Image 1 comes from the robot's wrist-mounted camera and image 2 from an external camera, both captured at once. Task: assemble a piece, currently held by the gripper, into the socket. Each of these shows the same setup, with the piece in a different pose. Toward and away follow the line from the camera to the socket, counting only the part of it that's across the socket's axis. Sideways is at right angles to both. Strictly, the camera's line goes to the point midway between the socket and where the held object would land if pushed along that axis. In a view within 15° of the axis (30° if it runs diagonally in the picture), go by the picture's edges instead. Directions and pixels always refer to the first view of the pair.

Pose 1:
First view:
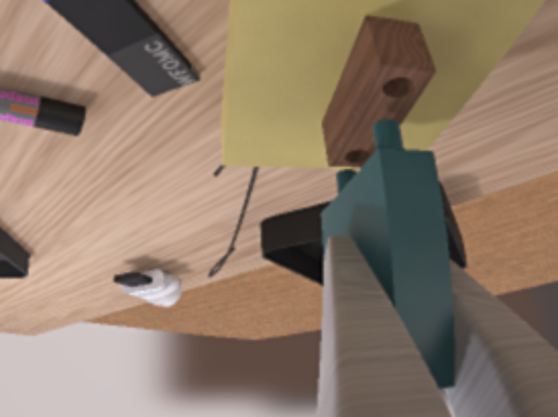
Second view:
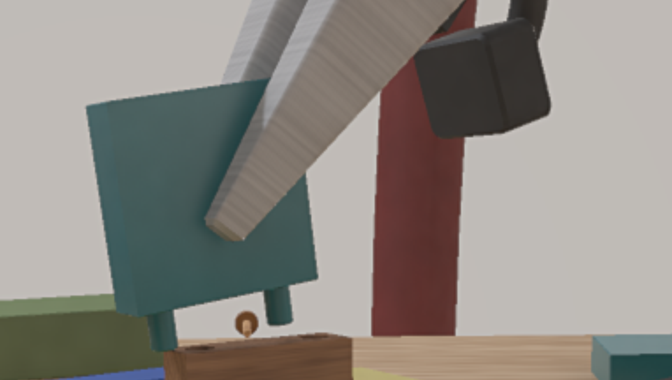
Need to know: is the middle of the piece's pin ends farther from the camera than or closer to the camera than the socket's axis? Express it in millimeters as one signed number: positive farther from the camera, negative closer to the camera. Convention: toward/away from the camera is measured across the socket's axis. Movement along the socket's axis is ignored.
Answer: 10.3
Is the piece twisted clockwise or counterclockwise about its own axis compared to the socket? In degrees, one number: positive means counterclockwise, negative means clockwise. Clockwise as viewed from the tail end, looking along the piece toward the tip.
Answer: 0
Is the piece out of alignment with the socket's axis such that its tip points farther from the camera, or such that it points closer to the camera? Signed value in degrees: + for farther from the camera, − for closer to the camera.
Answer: -6
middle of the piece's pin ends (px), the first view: (364, 151)
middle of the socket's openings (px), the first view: (375, 125)
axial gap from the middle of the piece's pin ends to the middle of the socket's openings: 2.8 mm

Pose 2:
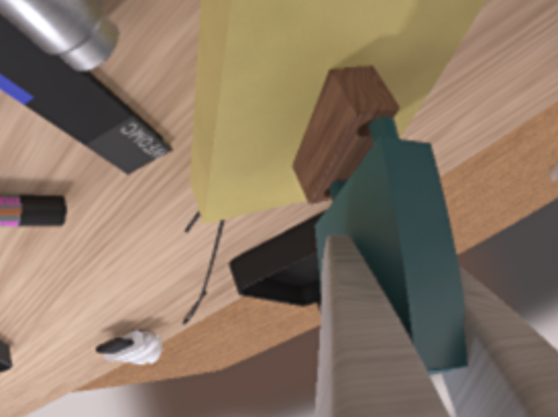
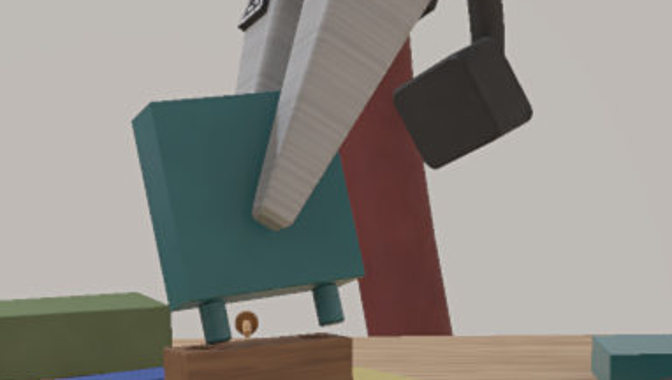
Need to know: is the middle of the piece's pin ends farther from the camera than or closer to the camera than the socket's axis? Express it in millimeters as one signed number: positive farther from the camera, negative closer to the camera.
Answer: -5.5
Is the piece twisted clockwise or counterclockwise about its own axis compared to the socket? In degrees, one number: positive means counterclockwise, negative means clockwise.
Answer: -1
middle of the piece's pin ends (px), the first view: (359, 156)
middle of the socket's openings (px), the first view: (350, 162)
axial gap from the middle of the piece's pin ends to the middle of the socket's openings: 2.3 mm

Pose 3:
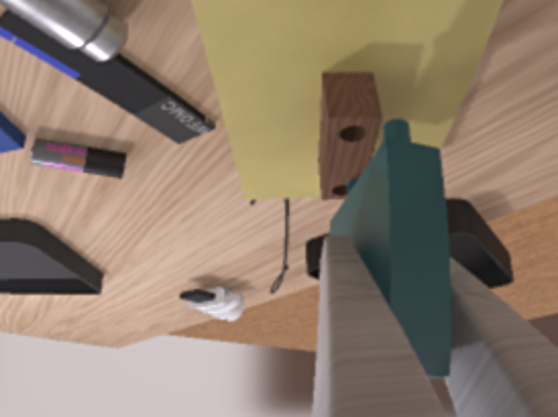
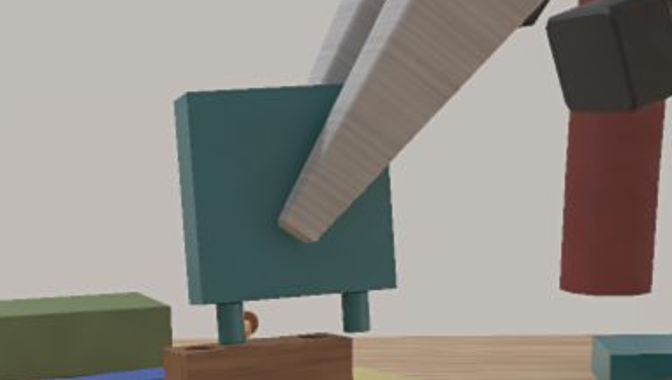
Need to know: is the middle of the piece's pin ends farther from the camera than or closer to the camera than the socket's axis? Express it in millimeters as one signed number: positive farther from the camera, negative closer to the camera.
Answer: -6.4
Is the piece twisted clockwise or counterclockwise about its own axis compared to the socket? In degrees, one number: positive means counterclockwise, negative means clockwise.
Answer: -11
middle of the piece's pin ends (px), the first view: (375, 157)
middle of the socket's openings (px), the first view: (347, 165)
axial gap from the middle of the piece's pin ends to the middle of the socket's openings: 1.6 mm

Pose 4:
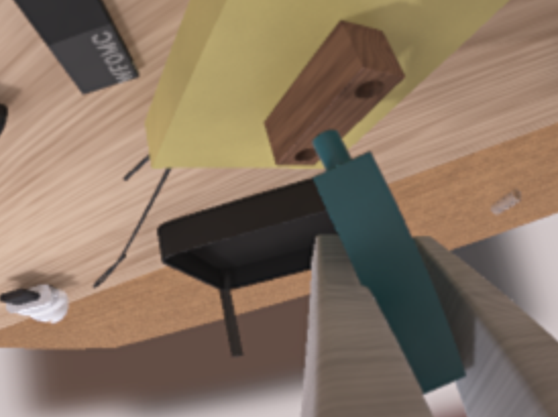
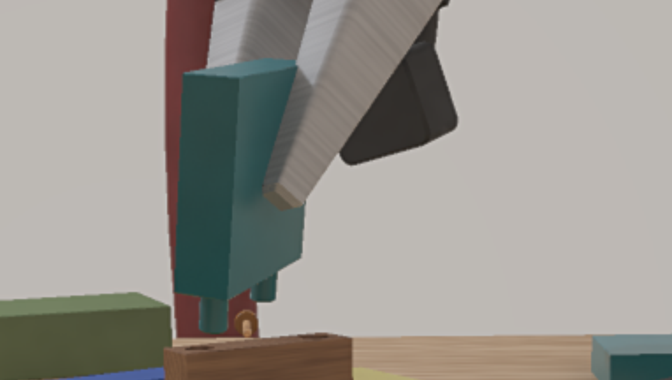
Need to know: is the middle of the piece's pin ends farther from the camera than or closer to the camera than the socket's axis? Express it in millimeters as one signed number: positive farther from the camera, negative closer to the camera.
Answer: 2.7
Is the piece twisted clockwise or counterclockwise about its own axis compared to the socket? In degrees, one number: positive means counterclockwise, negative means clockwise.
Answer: 40
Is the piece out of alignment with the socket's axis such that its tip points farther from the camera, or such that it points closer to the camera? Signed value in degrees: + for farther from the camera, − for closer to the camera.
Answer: -7
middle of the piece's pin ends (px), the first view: (329, 156)
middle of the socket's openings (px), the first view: (335, 125)
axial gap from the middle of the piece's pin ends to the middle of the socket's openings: 9.1 mm

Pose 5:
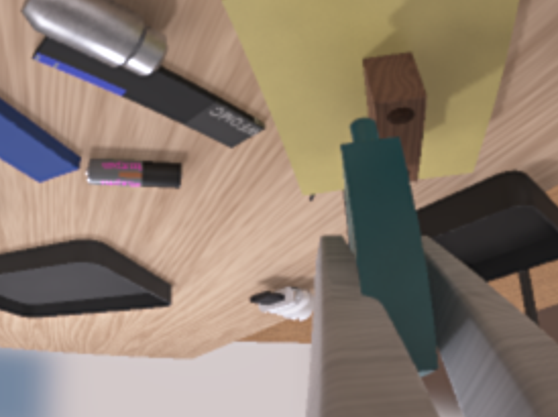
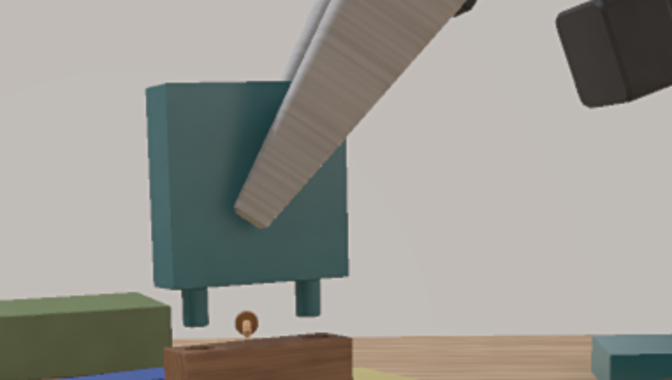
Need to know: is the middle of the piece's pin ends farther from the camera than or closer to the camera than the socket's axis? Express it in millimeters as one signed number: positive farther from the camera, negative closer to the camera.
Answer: -7.3
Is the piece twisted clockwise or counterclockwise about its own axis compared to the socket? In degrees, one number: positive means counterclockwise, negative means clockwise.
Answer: -2
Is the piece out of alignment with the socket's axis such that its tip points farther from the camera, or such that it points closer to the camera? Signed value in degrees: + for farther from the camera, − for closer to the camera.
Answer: 0
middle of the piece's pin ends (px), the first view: (363, 157)
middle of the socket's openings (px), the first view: (400, 148)
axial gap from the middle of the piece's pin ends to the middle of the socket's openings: 5.0 mm
